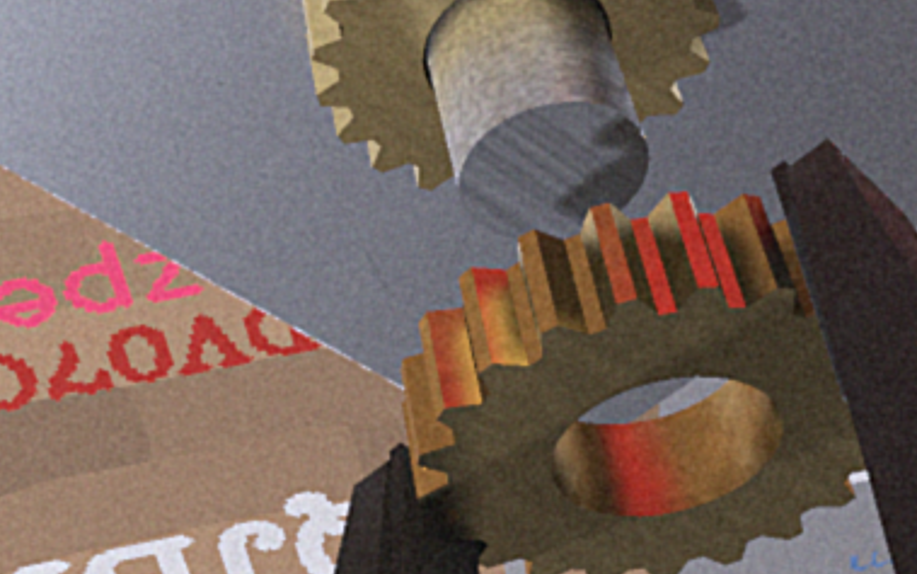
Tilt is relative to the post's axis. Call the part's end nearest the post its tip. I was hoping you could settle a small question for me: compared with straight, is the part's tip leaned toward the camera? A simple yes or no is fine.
Yes
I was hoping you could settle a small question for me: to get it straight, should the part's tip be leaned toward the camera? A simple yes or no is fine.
No
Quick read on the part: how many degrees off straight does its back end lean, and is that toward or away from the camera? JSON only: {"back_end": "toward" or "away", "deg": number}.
{"back_end": "away", "deg": 2.5}
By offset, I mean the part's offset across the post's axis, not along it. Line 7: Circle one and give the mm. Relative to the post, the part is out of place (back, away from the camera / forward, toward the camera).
Back, away from the camera, 1.1 mm
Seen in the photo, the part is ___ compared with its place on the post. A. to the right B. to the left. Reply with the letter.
A
